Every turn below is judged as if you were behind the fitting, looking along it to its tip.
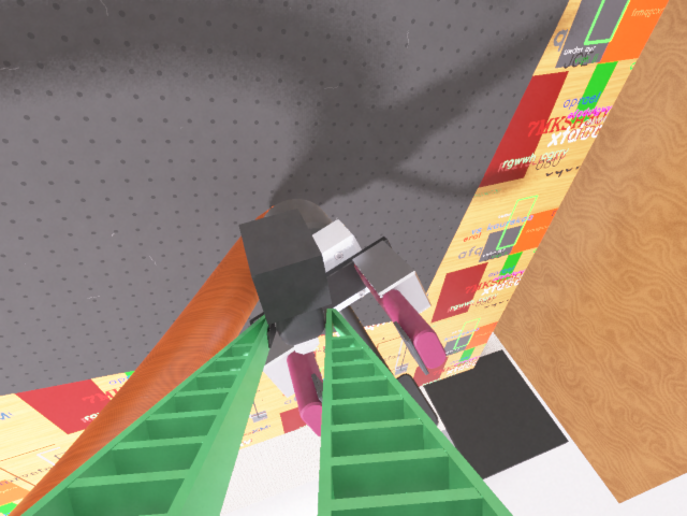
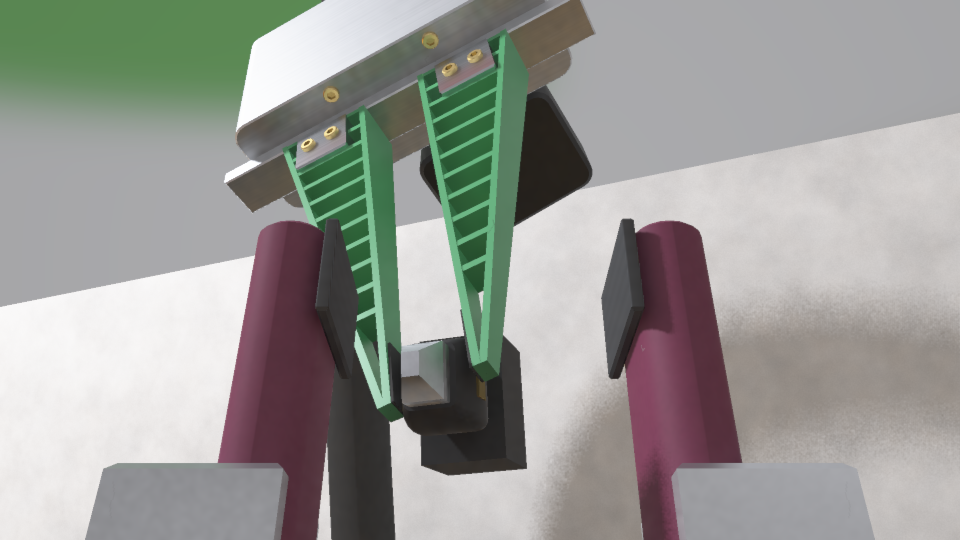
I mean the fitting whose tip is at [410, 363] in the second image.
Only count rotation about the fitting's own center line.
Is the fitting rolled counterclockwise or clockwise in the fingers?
counterclockwise
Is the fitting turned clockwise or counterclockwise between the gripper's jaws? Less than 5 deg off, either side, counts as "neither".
counterclockwise
